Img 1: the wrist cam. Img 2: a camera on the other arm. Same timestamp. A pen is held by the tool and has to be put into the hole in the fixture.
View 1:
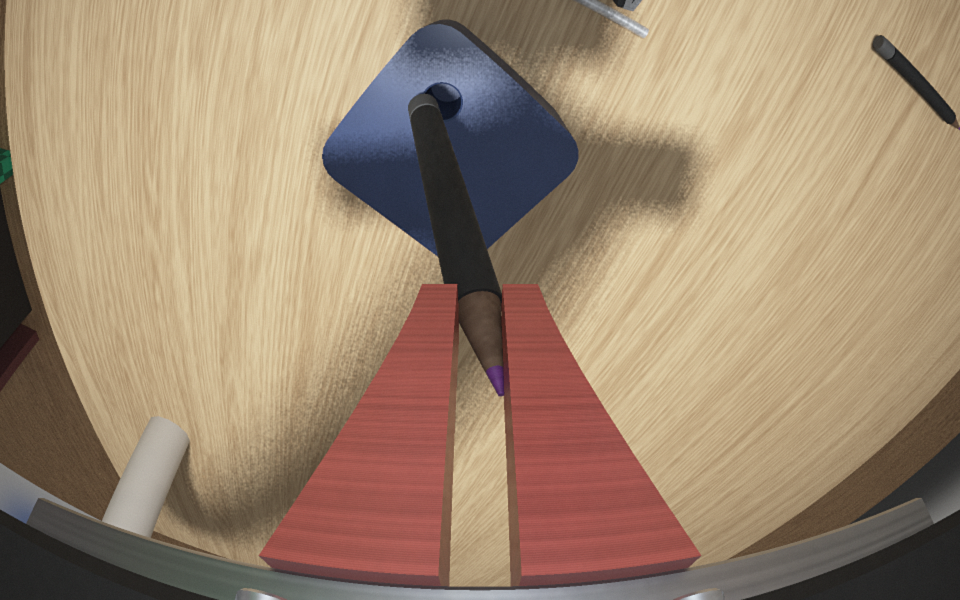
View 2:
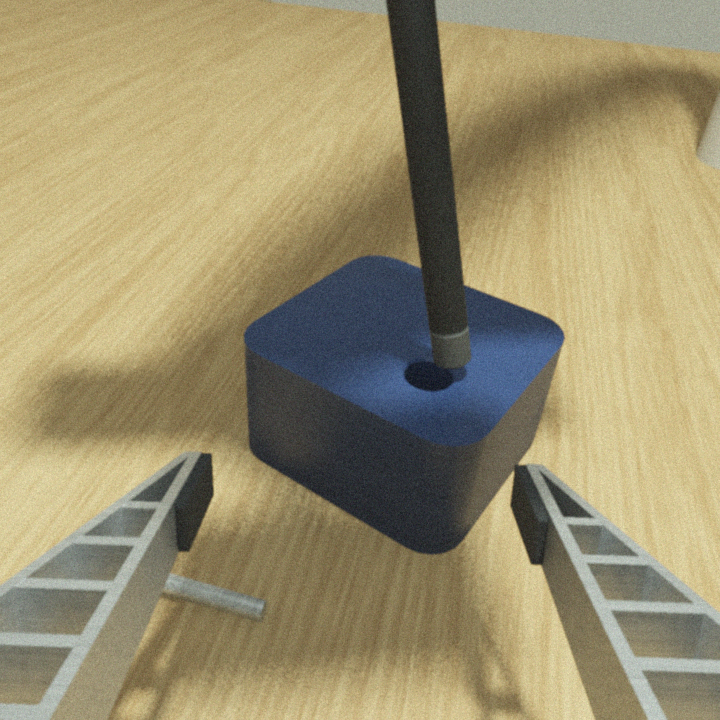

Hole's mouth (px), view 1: [441, 102]
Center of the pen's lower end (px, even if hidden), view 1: [422, 106]
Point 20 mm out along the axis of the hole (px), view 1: [436, 118]
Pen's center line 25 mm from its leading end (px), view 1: [432, 142]
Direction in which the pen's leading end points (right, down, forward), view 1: [-0.21, -0.73, 0.65]
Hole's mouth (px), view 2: [428, 374]
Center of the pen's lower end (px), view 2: [452, 362]
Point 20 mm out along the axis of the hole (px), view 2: [439, 305]
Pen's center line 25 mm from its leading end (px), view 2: [441, 267]
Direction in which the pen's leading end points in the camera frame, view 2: [0.17, 0.87, 0.47]
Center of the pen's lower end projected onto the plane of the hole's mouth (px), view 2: [450, 372]
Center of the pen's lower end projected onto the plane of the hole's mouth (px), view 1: [423, 103]
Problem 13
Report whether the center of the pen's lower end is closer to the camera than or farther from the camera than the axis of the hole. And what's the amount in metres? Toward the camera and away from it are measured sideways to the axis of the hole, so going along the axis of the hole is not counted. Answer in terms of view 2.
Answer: 0.0022 m farther
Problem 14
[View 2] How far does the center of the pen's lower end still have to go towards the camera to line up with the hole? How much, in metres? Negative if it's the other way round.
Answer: 0.0022
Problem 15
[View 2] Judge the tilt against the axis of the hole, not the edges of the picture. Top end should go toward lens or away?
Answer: toward
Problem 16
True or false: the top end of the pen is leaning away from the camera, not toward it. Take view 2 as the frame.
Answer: True
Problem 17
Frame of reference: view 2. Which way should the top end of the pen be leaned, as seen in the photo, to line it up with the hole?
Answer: Right
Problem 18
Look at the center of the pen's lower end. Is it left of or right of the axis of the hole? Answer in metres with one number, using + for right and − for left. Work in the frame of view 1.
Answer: -0.0057
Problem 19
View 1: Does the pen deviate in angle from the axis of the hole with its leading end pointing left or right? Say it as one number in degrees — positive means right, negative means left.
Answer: -12
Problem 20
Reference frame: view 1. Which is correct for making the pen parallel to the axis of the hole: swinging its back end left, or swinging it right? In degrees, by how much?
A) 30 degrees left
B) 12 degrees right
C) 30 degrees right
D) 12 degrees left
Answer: D
